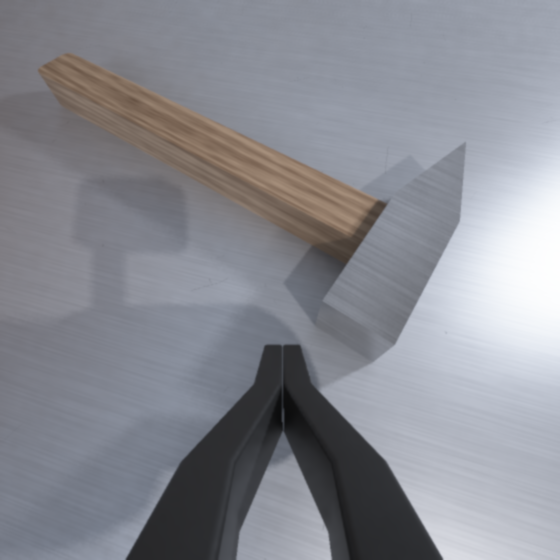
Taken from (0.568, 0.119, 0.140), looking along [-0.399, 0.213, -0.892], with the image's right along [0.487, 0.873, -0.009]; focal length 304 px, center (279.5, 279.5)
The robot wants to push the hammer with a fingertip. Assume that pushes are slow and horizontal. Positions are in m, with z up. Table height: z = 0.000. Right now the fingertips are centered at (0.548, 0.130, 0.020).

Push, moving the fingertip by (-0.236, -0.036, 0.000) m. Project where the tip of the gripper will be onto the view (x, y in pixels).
(63, 79)

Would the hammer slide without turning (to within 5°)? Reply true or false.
true

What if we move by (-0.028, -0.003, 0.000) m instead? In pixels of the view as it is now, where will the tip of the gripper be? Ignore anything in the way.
(243, 311)

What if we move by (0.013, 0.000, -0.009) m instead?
(298, 399)

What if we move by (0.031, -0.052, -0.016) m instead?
(197, 527)

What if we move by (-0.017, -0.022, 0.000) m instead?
(212, 354)

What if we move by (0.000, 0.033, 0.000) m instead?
(353, 326)

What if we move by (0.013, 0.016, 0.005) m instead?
(338, 373)

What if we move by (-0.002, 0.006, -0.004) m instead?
(293, 355)
